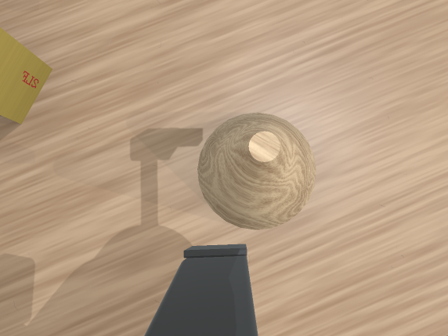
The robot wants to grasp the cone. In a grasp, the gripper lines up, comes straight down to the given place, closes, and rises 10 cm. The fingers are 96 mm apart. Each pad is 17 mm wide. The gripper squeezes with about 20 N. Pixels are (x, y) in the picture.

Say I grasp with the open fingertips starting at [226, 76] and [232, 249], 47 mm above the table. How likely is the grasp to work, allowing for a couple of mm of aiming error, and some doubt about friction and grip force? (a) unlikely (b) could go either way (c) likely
b
